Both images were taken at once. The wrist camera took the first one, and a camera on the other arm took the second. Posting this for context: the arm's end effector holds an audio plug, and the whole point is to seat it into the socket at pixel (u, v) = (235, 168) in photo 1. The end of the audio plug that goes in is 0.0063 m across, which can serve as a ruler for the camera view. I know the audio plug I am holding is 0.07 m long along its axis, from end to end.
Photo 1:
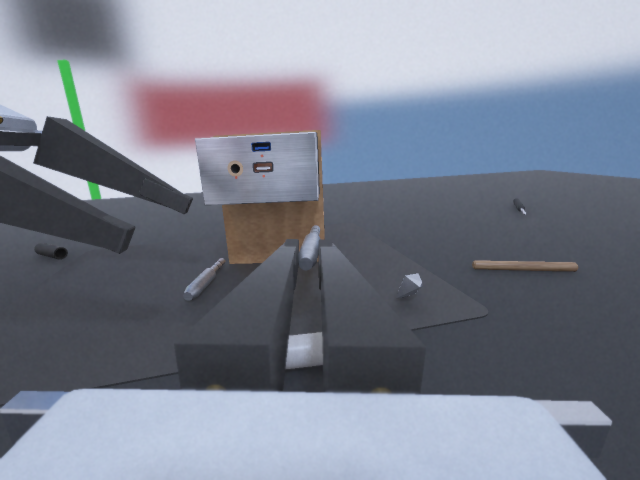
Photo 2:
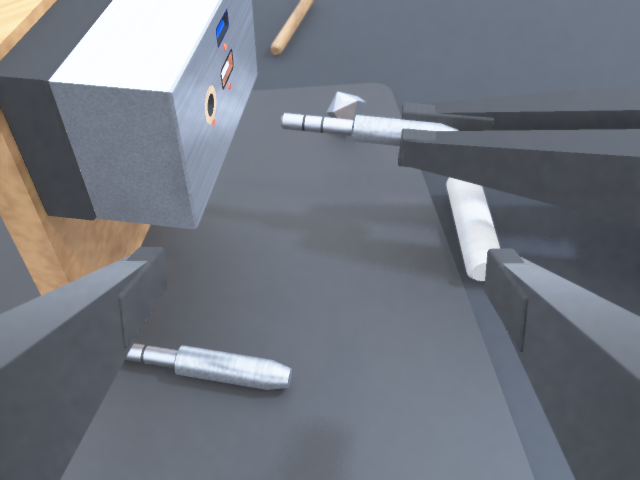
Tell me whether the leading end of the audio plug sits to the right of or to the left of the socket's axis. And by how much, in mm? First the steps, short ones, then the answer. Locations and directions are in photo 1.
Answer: Tip at [315, 229], socket at [235, 168]
Gap along the axis ≈ 9.2 mm
Pushed straight in, it lands at [316, 226]
Its miss has a component of 79.3 px to the right
Scale that way ≈ 1.37 px/mm
Offset = 79.3 / 1.37 = 57.9 mm
Final answer: 57.9 mm right
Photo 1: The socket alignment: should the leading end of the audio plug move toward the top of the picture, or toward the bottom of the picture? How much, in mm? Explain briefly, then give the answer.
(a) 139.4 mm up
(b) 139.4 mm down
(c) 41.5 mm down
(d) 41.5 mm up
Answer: Tip at [315, 229], socket at [235, 168]
Gap along the axis ≈ 9.2 mm
Pushed straight in, it lands at [316, 226]
Its miss has a component of 56.8 px toward the bottom of the picture
Scale that way ≈ 1.37 px/mm
Offset = 56.8 / 1.37 = 41.5 mm
Final answer: d
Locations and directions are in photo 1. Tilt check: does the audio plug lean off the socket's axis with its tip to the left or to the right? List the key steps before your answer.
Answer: Tip at [315, 229]
50 mm back along its center line: [309, 251]
If it were straight, that would be at [313, 253]
The difference has a component of 4.1 px to the left
At about 1.79 px/mm, that's 4.1 / 1.79 = 2.3 mm
Its tail end leans asin(2.3 / 50) = 3° that way, so its tip points to the right
Final answer: Right
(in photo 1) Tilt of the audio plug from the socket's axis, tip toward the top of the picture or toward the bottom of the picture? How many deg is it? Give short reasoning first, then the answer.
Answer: Tip at [315, 229]
50 mm back along its center line: [309, 251]
If it were straight, that would be at [313, 253]
The difference has a component of 1.7 px toward the top of the picture
At about 1.69 px/mm, that's 1.7 / 1.69 = 1.0 mm
Its tail end leans asin(1.0 / 50) = 1° that way, so its tip points toward the bottom of the picture
Final answer: 1° down
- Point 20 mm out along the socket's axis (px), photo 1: [227, 170]
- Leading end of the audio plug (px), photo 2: [281, 120]
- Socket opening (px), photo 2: [210, 105]
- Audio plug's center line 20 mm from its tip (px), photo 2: [330, 125]
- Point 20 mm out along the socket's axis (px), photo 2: [277, 111]
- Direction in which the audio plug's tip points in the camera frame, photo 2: [-0.98, -0.13, 0.14]
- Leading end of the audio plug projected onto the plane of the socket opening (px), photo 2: [259, 118]
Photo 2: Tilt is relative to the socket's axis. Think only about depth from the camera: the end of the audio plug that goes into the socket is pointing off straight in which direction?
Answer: Away from the camera
